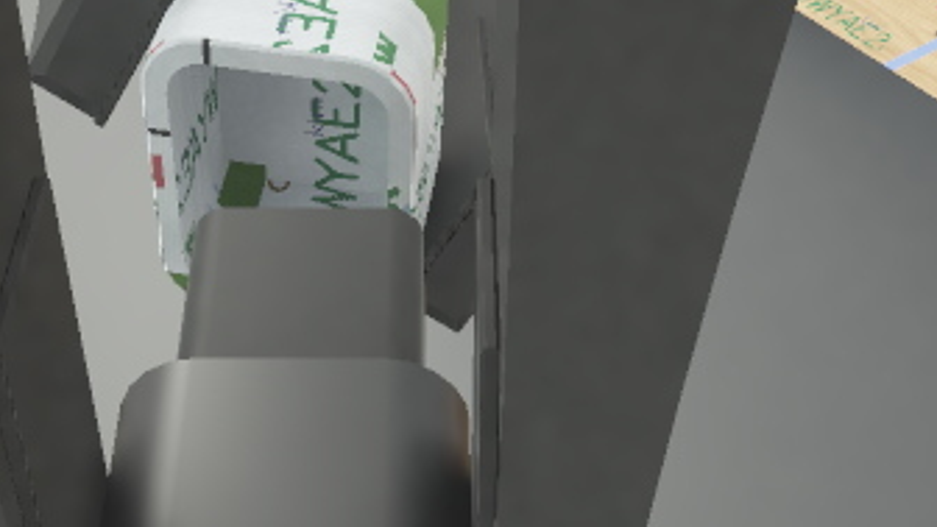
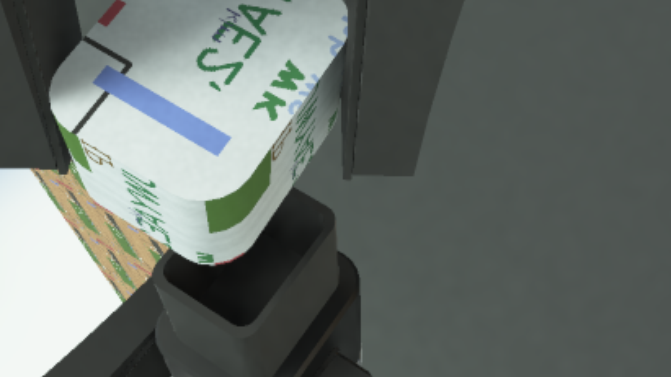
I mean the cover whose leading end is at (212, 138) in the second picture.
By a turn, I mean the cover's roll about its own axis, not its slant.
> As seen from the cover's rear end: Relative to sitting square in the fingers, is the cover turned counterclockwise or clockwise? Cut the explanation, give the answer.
clockwise
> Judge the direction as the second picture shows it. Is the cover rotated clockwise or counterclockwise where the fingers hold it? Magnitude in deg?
31° clockwise
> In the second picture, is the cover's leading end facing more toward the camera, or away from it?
away
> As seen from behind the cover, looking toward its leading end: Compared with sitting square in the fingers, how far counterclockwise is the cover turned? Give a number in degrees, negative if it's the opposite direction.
-31
